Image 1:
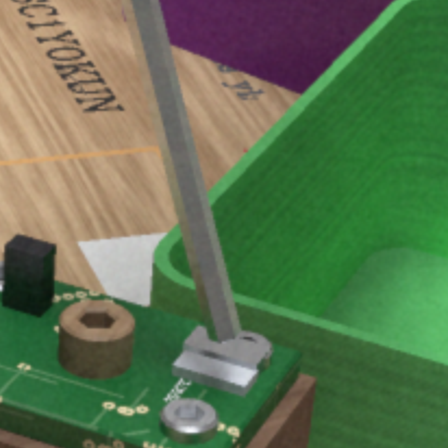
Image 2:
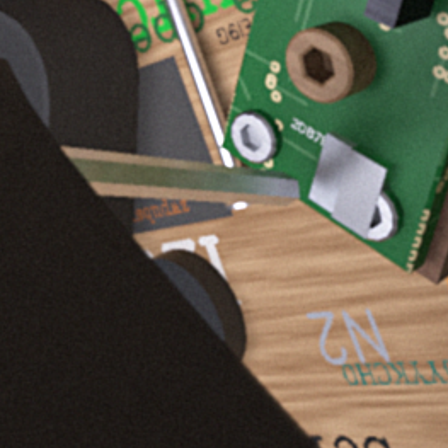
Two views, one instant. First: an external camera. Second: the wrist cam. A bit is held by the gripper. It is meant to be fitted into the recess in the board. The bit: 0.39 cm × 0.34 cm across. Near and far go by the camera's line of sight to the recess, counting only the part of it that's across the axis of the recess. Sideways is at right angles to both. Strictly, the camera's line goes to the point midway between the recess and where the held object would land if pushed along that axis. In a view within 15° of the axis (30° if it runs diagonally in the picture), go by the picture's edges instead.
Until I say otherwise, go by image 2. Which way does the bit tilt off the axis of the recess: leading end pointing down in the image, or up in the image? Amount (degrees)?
Down, 13°
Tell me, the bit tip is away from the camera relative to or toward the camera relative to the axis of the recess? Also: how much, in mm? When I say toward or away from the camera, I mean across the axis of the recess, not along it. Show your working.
Image 2: leading end at (286, 189), recess at (316, 66)
Image 1: leading end at (225, 336), recess at (97, 318)
Let g be the gap along the axis, d the offset away from image 2's camera, and s the offset downward in image 2
s ≈ 11.4 mm
In image 2 it looks 9.3 mm out along the axis: 0.56 g + 0.82 d - 0.06 s = 9.3
In image 1 it looks -1.2 mm out along the axis: 0.85 g - 0.47 d + 0.22 s = -1.2
Solving: g = 1.7 mm, d = 11.0 mm
So: Away, 11.0 mm
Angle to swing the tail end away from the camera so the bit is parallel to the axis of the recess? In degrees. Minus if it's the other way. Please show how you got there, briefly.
Leading end at (286, 189)
30 mm back along its center line: (152, 177)
If it were straight, that would be at (121, 266)
The difference has a component of 50.1 px toward the camera
At about 6.7 px/mm, that's 50.1 / 6.7 = 7.5 mm
Its tail end leans asin(7.5 / 30) = 14° that way, so its leading end points away from the camera
So: 14
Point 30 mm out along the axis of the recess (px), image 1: (112, 85)
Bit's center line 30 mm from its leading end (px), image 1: (163, 93)
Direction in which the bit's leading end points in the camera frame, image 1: [0.25, 0.84, 0.48]
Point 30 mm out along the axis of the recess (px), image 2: (154, 122)
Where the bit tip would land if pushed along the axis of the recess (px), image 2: (294, 185)
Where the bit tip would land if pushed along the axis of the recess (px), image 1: (224, 349)
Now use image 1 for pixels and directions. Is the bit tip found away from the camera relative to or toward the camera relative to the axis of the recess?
Toward
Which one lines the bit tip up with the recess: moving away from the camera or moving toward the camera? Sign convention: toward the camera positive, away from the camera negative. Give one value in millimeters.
-4.6
